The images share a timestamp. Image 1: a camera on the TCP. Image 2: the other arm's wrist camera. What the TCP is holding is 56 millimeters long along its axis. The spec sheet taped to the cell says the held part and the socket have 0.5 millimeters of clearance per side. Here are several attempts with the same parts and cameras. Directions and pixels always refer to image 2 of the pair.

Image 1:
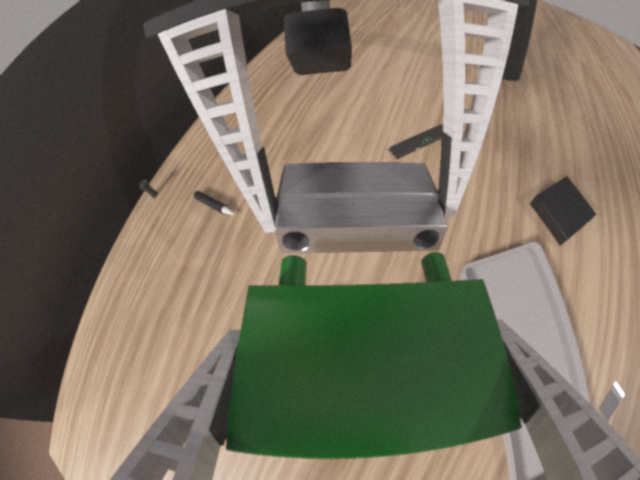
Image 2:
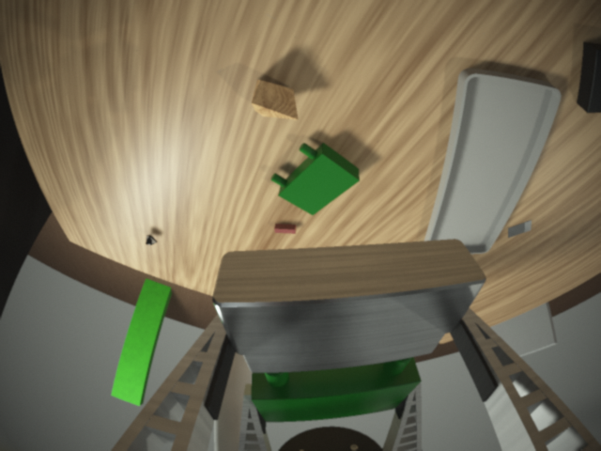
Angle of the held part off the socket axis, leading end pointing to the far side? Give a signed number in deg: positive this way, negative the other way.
0

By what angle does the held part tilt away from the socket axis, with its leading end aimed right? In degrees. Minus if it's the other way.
0

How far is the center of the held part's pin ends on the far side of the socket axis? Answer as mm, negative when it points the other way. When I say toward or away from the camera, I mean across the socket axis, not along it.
0.0

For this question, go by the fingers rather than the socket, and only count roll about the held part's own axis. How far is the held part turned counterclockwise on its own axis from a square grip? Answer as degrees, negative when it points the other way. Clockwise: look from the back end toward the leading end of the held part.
0

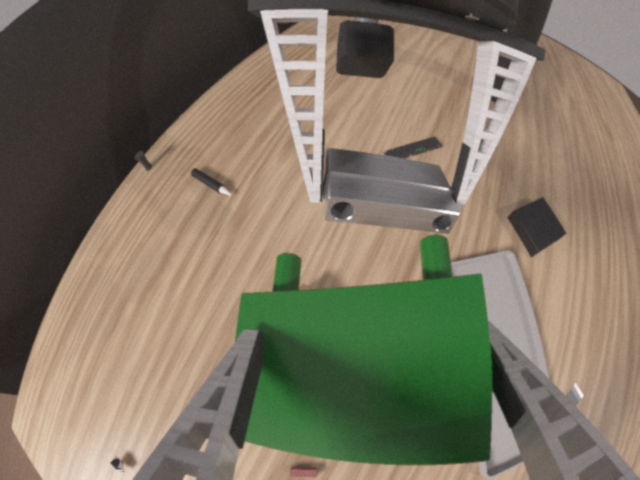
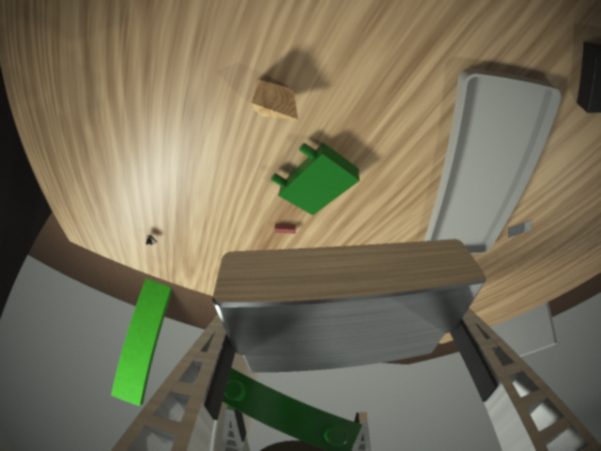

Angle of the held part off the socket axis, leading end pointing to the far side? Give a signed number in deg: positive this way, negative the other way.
-15

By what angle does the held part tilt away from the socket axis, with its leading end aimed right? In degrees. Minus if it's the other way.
2

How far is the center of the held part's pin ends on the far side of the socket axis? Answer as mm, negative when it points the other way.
-14.7

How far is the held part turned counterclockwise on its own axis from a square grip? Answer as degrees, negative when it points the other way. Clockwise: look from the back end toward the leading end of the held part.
19

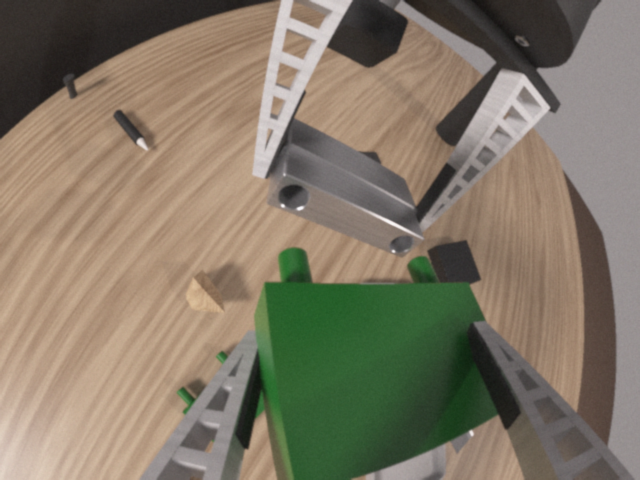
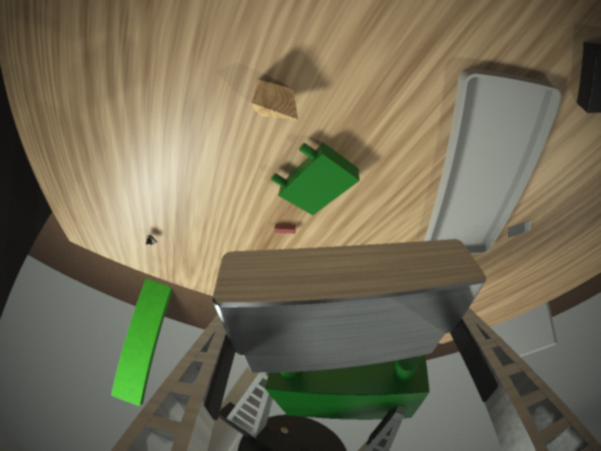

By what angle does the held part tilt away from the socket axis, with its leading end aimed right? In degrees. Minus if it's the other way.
-9

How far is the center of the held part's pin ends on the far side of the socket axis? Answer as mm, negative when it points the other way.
2.3

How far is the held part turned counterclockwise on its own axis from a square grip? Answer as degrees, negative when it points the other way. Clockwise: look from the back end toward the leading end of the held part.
-22

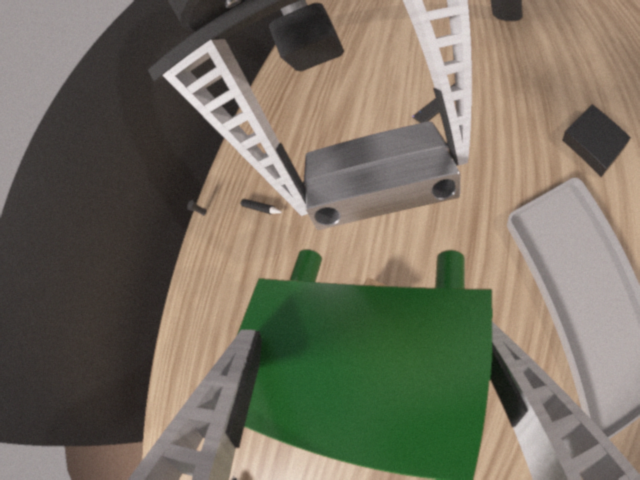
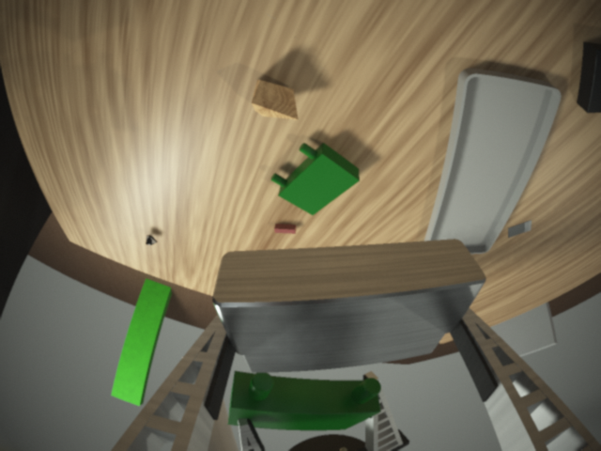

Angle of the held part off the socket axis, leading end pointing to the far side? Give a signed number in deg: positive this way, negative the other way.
4

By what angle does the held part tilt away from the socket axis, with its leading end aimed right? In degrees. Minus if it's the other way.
16

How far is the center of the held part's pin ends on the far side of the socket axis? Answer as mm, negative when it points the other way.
-4.5

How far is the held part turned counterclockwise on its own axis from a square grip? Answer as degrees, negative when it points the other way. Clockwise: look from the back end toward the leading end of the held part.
19
